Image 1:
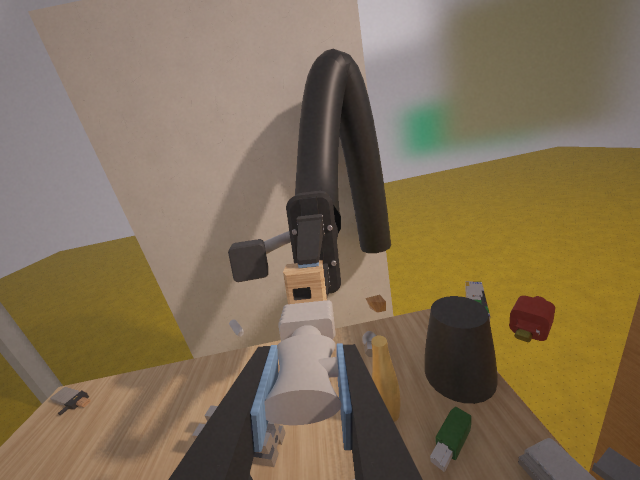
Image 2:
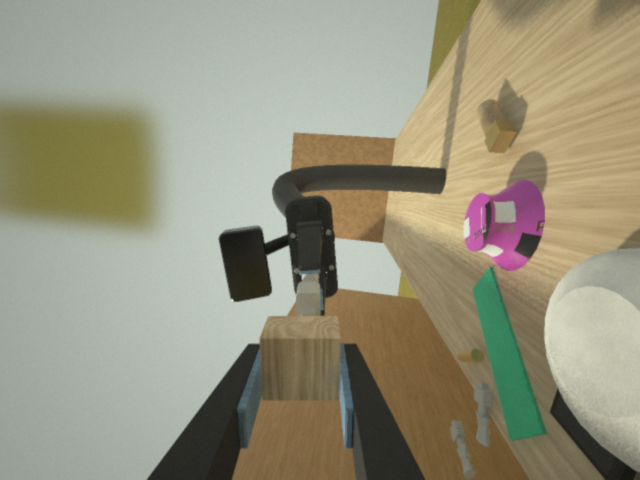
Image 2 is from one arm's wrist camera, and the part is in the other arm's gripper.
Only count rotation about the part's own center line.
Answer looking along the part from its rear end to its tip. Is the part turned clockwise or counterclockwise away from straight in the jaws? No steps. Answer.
counterclockwise
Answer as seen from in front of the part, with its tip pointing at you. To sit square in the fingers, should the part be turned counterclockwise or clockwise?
counterclockwise
